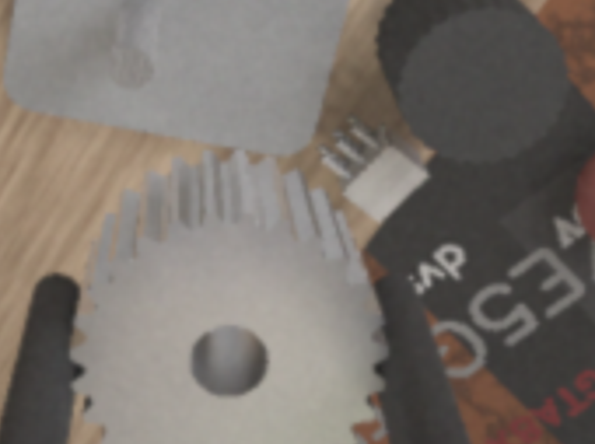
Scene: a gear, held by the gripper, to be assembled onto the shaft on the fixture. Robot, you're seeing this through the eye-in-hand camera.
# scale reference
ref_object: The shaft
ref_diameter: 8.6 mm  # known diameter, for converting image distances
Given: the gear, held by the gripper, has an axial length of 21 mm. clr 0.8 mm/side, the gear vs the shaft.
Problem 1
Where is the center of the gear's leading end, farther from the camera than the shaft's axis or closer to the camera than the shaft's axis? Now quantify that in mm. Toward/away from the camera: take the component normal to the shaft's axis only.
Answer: 13 mm farther
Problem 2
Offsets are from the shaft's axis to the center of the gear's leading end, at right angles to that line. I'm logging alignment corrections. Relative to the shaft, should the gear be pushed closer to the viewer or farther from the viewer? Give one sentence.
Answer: It should be pushed closer to the viewer.
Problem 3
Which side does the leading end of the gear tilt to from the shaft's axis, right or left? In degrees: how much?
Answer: 0°
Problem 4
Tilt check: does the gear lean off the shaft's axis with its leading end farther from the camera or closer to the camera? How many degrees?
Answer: 7° farther
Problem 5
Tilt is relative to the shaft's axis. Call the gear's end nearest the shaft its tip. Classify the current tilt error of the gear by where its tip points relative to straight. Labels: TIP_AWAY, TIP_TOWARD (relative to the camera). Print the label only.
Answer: TIP_AWAY
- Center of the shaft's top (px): (130, 68)
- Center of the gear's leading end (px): (223, 279)
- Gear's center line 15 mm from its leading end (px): (227, 334)
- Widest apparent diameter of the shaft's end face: 45 px
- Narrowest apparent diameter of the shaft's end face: 41 px
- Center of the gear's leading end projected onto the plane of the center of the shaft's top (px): (217, 136)
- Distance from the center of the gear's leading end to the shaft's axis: 22 mm
